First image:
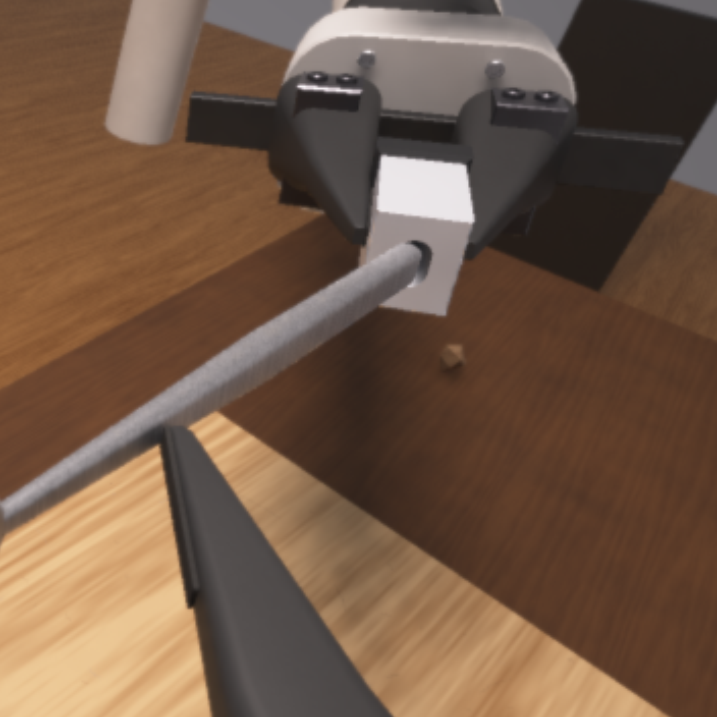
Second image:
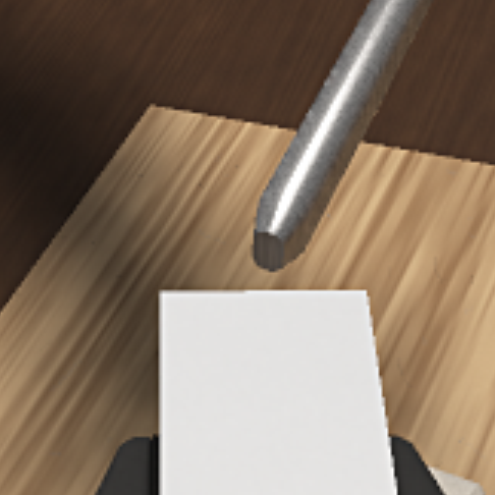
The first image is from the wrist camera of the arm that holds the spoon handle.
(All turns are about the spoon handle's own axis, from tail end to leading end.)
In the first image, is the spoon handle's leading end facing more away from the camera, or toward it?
Away

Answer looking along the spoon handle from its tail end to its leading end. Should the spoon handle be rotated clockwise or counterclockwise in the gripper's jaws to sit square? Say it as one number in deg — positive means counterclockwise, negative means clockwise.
+1.4
